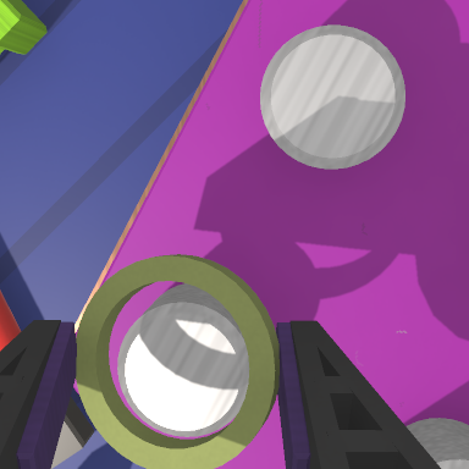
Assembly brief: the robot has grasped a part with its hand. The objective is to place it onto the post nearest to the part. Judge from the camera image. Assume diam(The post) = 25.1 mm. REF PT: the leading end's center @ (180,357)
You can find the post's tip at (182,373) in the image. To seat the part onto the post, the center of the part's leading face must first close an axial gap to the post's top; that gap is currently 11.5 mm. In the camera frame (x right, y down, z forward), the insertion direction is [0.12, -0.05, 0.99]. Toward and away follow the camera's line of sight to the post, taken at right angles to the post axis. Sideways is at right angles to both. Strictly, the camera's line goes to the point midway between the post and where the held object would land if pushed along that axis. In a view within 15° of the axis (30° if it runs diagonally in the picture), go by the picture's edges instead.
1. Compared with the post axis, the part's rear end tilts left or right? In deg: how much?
Left, 12°
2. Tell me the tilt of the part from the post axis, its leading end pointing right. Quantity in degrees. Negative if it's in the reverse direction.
+12
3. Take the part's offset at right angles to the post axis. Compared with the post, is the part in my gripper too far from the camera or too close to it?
It's too close to the camera.
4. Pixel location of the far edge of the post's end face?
(155,422)
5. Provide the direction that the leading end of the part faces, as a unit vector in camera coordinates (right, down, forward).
[0.30, 0.06, 0.95]
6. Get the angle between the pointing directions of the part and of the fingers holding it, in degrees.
34°
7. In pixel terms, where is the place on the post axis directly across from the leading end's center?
(168,398)
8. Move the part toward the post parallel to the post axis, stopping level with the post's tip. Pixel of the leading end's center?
(192,336)
